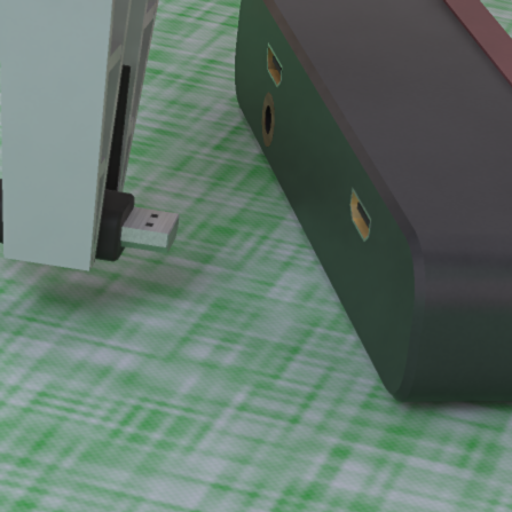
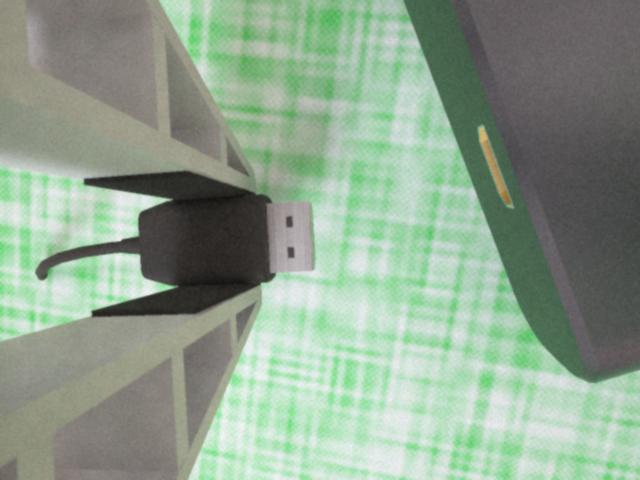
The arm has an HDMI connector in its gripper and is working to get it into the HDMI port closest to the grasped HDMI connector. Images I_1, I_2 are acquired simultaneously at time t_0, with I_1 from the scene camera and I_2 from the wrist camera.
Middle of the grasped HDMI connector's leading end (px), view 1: [173, 235]
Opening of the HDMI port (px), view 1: [360, 216]
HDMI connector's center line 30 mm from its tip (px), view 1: [15, 210]
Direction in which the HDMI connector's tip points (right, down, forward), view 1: [0.99, 0.15, 0.05]
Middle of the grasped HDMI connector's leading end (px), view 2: [313, 235]
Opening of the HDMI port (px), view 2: [494, 167]
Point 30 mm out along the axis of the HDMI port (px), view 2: [338, 229]
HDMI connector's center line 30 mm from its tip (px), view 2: [174, 243]
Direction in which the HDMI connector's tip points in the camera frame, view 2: [0.99, -0.05, -0.13]
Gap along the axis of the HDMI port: 36.0 mm
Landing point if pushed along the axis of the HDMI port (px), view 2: [486, 166]
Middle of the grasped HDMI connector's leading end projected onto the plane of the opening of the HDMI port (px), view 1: [356, 237]
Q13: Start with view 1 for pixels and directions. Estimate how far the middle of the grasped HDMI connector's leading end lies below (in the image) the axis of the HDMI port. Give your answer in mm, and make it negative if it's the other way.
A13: 4.1
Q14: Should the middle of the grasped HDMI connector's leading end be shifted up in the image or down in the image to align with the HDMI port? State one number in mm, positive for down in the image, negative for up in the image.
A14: -4.1
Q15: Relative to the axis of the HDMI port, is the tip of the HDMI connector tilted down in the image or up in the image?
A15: Down
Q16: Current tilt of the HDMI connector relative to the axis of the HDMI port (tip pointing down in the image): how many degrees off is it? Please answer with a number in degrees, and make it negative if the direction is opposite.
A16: 7.9
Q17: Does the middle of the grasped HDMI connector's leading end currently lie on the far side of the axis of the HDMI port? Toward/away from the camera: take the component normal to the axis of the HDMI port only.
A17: Yes
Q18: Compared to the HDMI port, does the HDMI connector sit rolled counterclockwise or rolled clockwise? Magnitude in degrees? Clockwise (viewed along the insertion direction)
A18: Counterclockwise, 6.9°
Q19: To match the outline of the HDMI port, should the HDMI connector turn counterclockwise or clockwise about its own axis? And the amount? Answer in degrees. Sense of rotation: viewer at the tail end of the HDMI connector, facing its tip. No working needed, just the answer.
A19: Clockwise, 6.9°
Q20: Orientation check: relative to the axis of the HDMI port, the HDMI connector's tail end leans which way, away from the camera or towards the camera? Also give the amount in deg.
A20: Away, 16.9°
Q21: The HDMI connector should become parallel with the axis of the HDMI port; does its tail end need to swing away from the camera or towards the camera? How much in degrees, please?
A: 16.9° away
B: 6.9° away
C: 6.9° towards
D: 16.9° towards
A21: D
